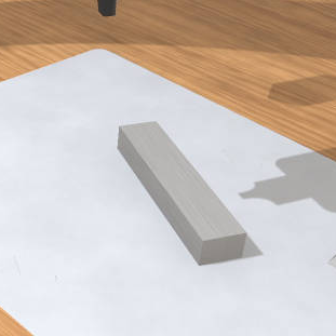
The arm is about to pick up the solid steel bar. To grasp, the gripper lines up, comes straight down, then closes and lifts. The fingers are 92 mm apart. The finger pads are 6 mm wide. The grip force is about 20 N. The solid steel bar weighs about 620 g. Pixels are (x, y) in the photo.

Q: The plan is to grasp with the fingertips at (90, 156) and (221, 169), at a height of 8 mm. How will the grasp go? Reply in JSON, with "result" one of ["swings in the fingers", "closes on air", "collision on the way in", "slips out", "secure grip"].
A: {"result": "swings in the fingers"}
